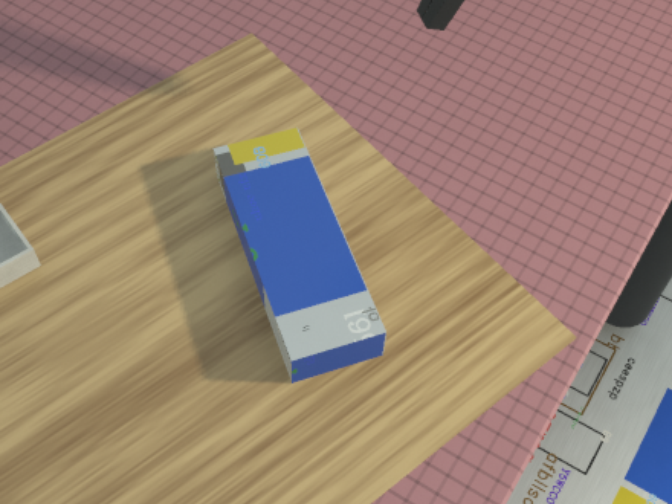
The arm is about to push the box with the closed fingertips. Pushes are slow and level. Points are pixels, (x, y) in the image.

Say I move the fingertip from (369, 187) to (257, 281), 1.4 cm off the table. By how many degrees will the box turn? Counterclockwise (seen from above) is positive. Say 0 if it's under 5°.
0
